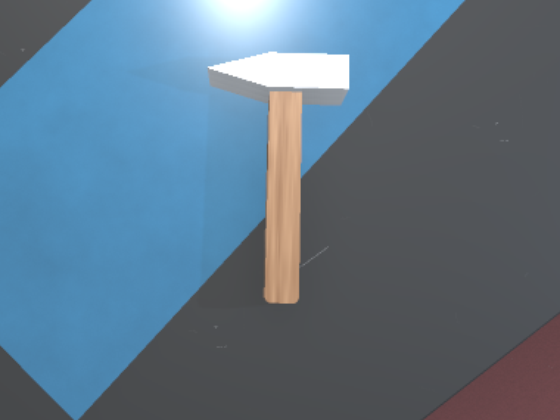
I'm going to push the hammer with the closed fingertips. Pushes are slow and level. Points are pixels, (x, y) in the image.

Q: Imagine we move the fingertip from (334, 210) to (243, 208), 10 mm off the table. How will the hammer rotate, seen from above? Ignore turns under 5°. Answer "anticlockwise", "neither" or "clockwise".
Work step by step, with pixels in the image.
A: In the image, it goes mostly left.
The center of mass is at (289, 89).
The push's line passes below the center of mass.
Pushing left, below the center of mass, turns it clockwise.
Answer: clockwise
